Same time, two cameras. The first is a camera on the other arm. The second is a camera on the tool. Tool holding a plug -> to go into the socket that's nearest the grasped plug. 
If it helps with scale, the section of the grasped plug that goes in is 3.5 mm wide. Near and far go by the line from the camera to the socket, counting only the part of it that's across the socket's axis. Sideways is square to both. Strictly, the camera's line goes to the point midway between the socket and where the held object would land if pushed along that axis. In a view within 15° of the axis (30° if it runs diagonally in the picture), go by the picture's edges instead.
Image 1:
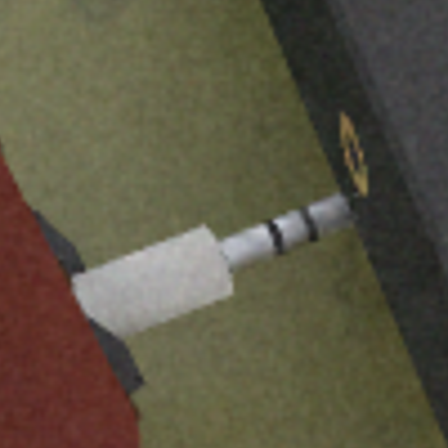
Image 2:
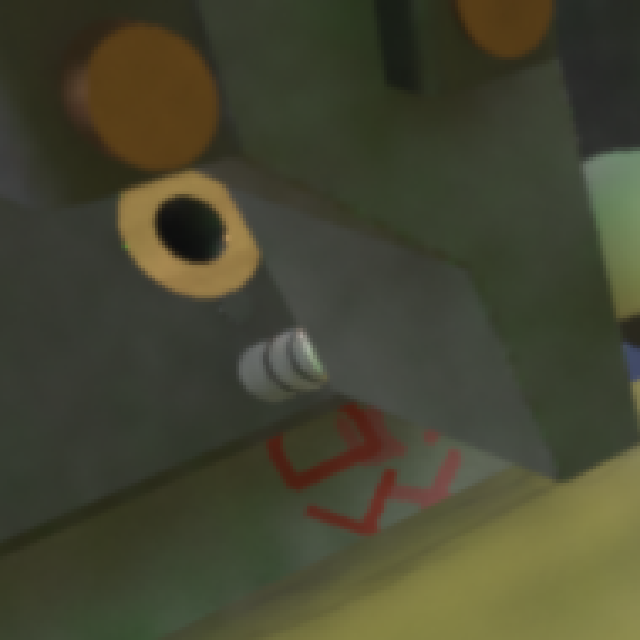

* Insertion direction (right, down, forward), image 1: [0.93, -0.26, 0.28]
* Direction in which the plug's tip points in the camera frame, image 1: [0.87, -0.34, 0.34]
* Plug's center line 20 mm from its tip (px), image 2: (408, 318)
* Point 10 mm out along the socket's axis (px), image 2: (237, 199)
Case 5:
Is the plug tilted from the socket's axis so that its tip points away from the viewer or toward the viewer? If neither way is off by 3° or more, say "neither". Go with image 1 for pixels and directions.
Away
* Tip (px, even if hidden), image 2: (264, 375)
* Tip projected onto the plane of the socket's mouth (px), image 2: (262, 375)
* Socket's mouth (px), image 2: (191, 230)
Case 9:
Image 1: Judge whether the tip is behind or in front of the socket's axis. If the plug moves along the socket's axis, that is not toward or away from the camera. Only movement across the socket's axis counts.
Behind
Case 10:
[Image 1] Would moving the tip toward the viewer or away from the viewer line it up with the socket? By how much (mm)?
Toward, 7.9 mm
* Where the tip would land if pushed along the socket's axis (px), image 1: (353, 207)
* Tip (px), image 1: (350, 208)
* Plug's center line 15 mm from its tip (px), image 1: (207, 264)
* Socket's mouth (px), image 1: (354, 154)
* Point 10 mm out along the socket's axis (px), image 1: (252, 182)
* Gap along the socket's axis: 0.3 mm
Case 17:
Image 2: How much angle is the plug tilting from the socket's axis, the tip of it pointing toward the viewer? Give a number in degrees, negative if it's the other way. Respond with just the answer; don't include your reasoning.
7
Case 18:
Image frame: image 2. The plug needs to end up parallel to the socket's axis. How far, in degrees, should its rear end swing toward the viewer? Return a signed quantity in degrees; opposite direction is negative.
7
